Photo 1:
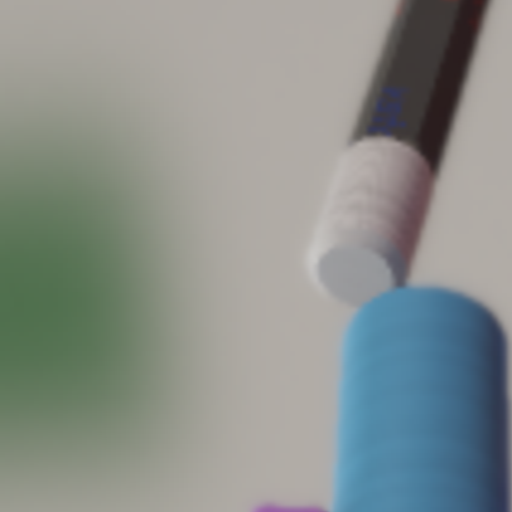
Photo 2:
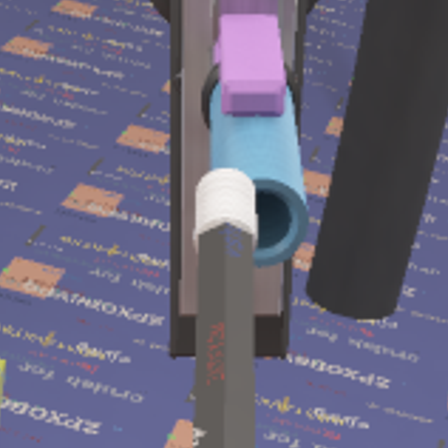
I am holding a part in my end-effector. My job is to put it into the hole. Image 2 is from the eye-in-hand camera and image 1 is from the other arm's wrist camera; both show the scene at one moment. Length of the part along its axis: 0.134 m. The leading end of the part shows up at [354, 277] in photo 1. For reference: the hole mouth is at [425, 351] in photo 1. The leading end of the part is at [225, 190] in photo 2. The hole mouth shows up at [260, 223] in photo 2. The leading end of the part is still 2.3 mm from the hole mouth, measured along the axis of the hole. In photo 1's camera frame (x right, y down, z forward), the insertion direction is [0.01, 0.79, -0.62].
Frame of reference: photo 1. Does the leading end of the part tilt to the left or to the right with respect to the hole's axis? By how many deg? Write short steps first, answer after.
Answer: Leading end at [354, 277]
30 mm back along its center line: [426, 57]
If it were straight, that would be at [367, 54]
The difference has a component of 59.6 px to the right
At about 11.25 px/mm, that's 59.6 / 11.25 = 5.3 mm
Its tail end leans asin(5.3 / 30) = 10° that way, so its leading end points to the left
Answer: 10° left
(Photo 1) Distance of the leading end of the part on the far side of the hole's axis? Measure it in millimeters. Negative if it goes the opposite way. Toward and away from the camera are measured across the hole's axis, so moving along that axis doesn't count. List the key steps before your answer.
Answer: Photo 1: leading end at [354, 277], hole at [425, 351]
Photo 2: leading end at [225, 190], hole at [260, 223]
Let g be the gap along the axis, d the offset away from photo 1's camera, and s the offset to the right in photo 1
s ≈ -5.9 mm
In photo 1 it looks 5.6 mm out along the axis: 0.67 g - 0.75 d - 0.02 s = 5.6
In photo 2 it looks -4.5 mm across the axis (right is positive): 0.99 d - 0.14 s = -4.5
Solving: g = 2.2 mm, d = -5.4 mm
Answer: -5.4
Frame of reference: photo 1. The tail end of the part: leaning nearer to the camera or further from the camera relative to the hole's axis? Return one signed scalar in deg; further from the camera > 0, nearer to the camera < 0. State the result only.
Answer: -1
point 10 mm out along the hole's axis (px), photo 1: [427, 270]
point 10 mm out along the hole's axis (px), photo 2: [263, 255]
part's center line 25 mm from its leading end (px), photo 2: [224, 302]
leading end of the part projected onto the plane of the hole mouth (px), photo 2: [225, 183]
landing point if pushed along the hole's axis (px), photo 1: [353, 296]
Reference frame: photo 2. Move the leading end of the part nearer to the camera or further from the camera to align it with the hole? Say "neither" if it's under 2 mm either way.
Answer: further
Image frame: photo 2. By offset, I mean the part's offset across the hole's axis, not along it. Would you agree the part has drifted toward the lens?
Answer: Yes
